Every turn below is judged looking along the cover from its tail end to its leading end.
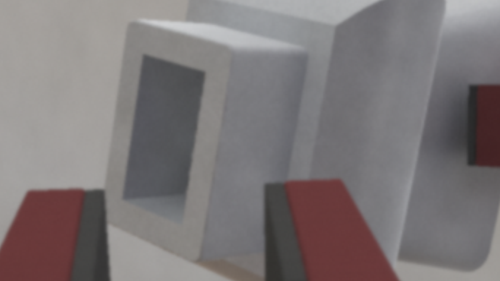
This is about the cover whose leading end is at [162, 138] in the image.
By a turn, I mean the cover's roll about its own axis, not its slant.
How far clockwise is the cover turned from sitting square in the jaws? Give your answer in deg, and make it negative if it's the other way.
-12
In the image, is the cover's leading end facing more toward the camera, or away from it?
Toward
